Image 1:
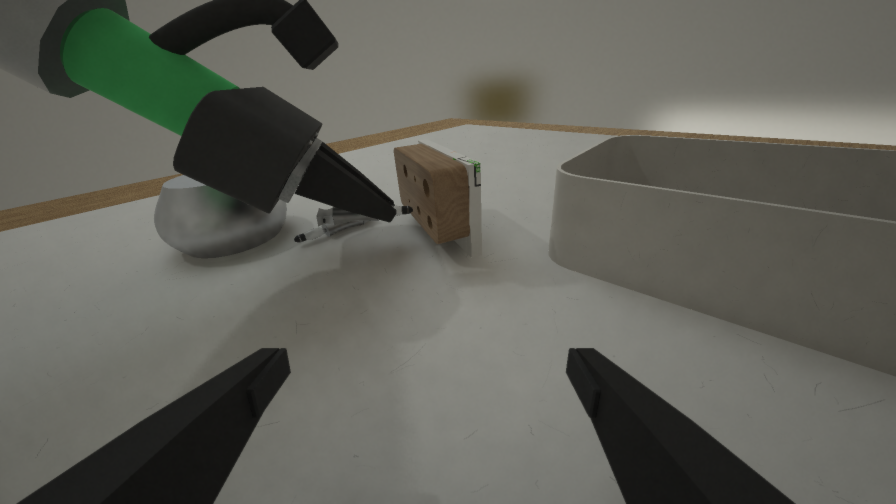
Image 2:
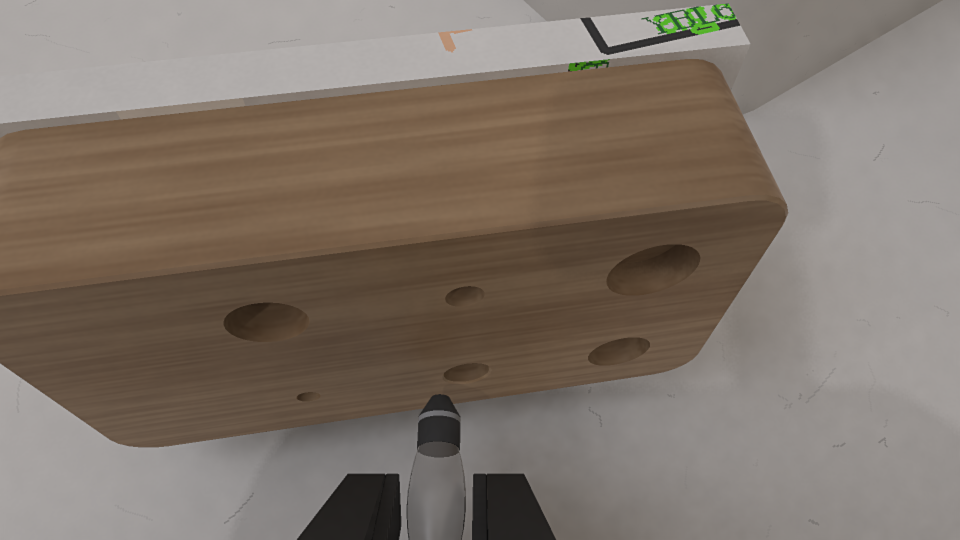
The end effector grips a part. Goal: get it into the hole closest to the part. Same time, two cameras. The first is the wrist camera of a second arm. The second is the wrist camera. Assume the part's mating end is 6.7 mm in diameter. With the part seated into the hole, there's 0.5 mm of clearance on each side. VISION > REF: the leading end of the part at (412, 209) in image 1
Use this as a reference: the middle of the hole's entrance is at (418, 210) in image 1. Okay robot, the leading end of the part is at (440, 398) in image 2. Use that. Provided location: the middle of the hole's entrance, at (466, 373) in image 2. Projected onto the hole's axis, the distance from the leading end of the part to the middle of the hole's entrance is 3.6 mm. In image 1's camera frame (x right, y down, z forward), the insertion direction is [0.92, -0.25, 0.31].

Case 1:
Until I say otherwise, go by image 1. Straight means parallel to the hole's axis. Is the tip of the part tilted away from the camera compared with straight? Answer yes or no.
no
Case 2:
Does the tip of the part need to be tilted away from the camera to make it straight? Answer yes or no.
yes
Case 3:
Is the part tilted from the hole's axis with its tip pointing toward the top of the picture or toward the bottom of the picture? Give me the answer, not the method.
Down
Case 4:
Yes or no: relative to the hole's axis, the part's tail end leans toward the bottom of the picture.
No
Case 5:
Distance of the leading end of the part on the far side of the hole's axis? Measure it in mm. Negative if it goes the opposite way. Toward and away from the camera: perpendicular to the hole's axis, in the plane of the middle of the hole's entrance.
4
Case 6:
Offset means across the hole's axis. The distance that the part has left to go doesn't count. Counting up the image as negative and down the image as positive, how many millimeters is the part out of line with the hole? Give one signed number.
-2 mm
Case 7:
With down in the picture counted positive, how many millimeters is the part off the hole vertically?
-2 mm
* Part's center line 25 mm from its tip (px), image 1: (380, 212)
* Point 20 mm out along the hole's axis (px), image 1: (394, 216)
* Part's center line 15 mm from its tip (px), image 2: (436, 491)
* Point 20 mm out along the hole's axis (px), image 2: (486, 497)
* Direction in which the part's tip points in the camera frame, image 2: [0.00, -0.81, 0.59]
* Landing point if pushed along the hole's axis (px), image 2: (437, 377)
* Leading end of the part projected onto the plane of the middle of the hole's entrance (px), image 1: (416, 208)
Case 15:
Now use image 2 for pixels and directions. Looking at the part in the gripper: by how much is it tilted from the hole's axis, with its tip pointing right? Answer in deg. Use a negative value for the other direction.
8.8
